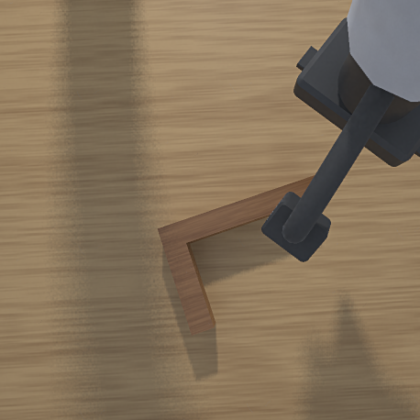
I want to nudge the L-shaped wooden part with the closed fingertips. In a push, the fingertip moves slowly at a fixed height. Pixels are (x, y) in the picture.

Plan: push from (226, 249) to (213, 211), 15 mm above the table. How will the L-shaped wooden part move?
It slides along with almost no turn.

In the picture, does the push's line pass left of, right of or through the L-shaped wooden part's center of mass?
Through it

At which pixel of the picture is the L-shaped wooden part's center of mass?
(223, 238)

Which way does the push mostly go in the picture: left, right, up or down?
up
